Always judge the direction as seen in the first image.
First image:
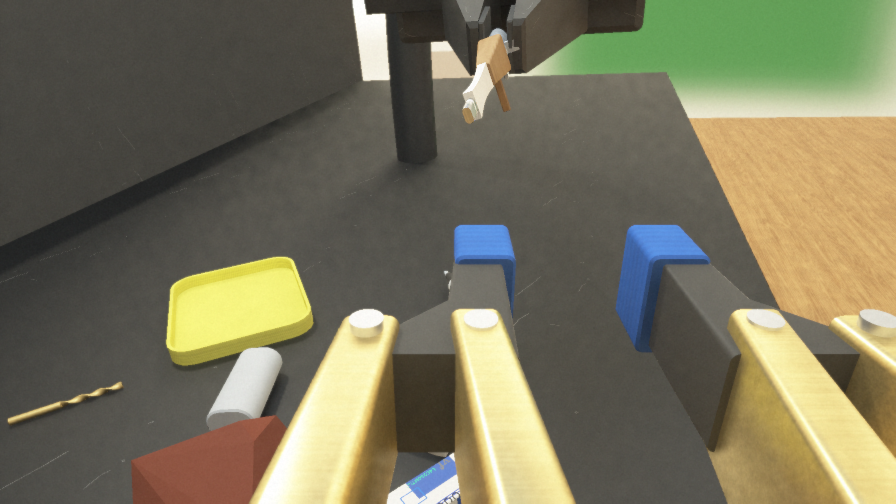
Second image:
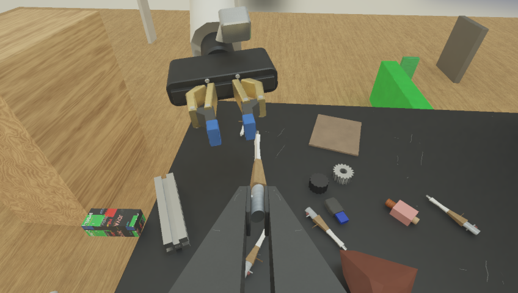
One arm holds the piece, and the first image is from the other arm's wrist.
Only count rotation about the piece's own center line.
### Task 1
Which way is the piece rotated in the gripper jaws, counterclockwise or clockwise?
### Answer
Counterclockwise

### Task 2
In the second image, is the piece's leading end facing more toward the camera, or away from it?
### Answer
Away
